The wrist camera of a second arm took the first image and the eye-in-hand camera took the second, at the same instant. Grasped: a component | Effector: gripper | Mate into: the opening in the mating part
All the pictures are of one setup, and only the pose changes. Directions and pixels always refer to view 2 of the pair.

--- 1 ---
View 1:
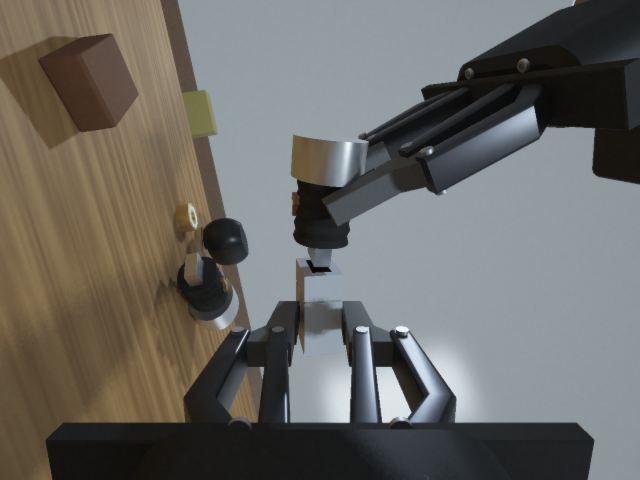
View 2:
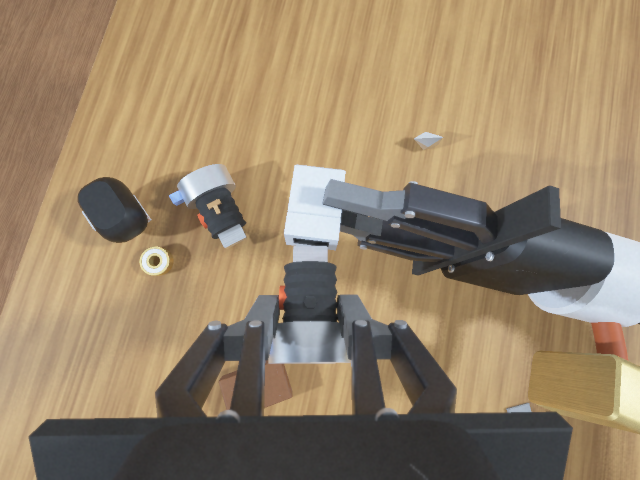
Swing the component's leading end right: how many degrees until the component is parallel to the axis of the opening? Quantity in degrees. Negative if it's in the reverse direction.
7

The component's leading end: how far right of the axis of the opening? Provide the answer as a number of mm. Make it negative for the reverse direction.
0.0

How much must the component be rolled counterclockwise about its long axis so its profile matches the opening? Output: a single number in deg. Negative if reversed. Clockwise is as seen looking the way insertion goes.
0

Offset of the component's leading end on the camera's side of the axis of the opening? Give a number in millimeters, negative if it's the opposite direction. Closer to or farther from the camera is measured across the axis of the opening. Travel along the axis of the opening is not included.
0.0

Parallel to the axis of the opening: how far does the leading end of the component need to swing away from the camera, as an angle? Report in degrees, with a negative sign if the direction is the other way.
-4
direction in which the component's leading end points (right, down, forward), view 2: [-0.01, -0.93, 0.36]
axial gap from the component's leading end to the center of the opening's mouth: 3.2 mm

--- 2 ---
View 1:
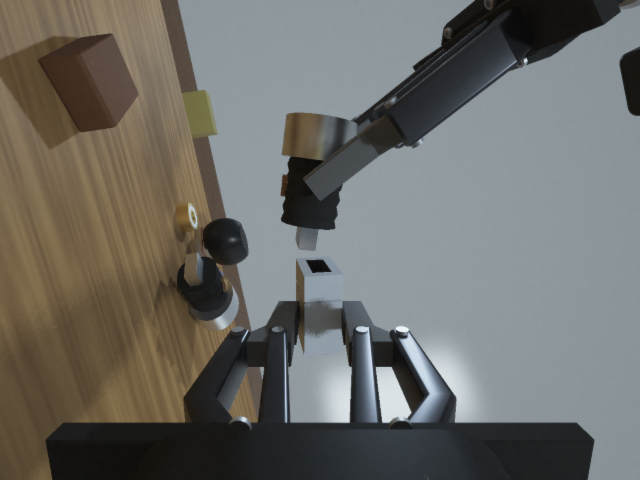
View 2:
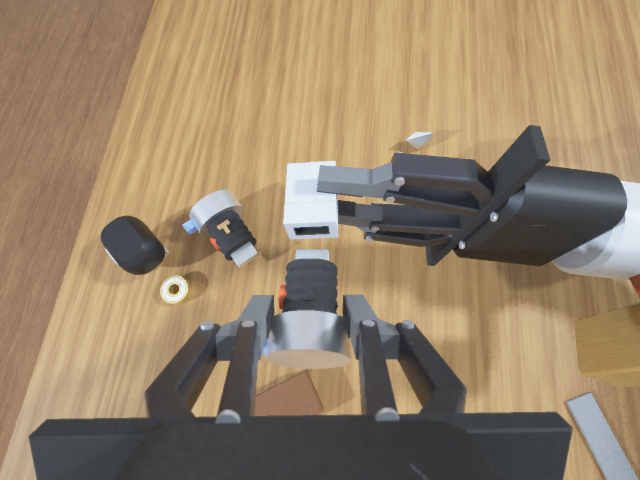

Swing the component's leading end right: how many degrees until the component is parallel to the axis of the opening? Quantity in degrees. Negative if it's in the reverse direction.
-1

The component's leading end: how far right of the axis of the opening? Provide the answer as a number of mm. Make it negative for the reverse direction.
0.8

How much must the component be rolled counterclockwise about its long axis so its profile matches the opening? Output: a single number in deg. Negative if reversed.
3

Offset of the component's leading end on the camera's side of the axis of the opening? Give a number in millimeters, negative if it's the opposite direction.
-6.4

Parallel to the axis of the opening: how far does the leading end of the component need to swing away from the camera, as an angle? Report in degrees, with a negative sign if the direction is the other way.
-8
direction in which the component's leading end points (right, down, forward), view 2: [0.03, -0.82, 0.57]
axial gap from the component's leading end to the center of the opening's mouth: 10.2 mm

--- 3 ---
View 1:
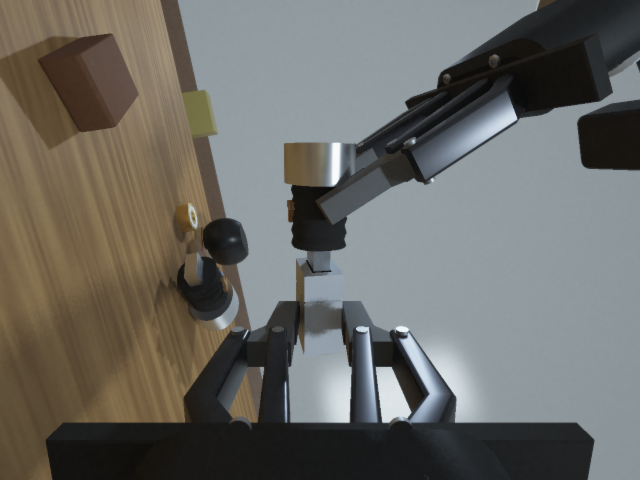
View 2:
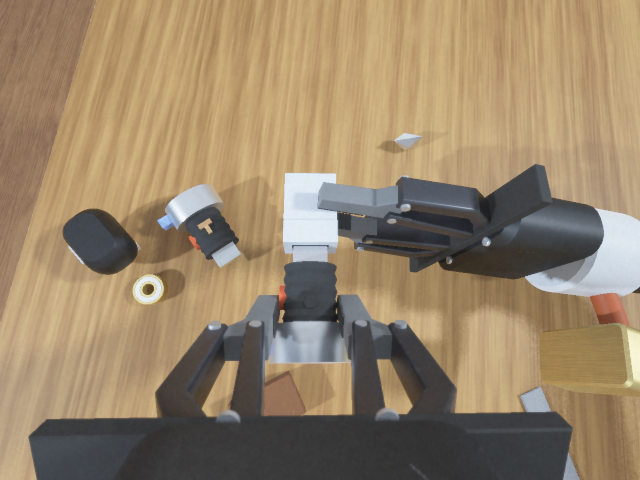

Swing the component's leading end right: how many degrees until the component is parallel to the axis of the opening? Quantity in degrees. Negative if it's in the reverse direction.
0

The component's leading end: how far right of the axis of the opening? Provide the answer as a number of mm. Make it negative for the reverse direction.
0.0

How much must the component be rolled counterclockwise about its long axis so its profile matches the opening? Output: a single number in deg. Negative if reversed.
0

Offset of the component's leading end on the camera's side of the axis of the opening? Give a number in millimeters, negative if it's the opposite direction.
0.0

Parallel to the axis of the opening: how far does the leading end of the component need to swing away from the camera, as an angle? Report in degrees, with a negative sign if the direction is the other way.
0
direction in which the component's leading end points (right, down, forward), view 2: [-0.01, -0.93, 0.36]
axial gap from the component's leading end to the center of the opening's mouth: 0.2 mm

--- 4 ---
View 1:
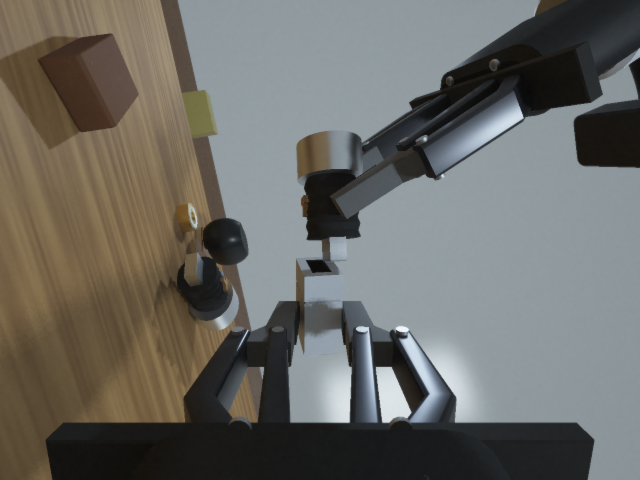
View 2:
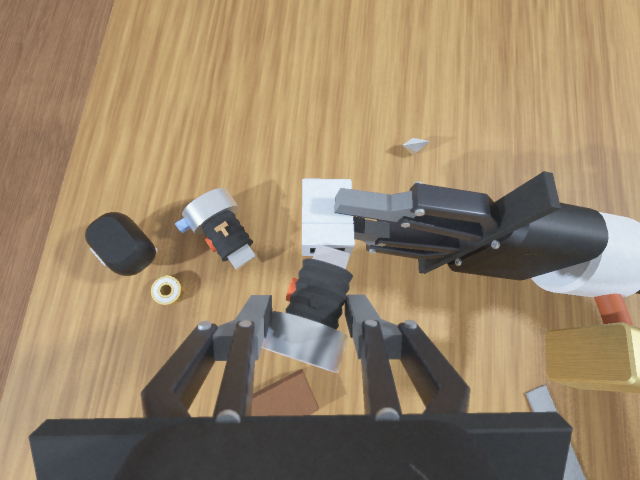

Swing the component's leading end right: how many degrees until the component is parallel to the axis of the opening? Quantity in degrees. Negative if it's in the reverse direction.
-18

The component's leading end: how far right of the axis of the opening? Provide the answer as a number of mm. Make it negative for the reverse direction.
3.2

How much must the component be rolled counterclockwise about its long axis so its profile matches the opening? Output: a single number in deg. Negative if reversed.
0

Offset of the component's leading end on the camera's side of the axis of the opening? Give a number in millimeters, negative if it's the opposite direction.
7.1

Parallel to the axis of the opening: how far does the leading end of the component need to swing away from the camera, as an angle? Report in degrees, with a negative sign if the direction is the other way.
-1
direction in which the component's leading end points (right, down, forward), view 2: [0.30, -0.88, 0.36]
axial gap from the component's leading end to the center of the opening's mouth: 2.7 mm

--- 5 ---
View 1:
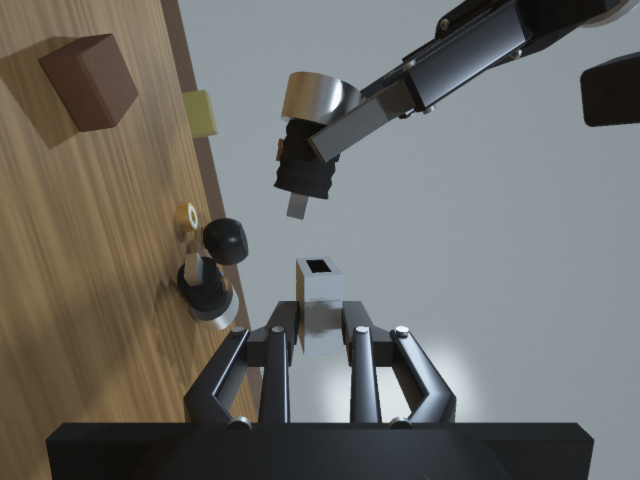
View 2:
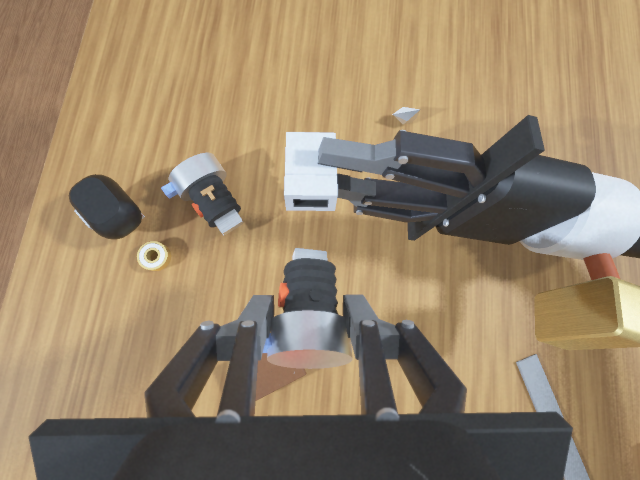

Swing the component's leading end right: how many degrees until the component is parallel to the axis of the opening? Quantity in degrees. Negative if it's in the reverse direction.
0

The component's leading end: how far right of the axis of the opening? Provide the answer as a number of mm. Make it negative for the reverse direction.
-0.6

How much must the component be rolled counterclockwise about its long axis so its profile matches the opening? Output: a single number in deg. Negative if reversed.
12

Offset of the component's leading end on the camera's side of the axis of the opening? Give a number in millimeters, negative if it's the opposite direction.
-10.4

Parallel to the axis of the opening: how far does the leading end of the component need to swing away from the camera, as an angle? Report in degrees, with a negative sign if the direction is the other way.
-13
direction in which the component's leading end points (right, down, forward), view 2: [-0.02, -0.82, 0.57]
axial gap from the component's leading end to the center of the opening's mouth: 24.5 mm
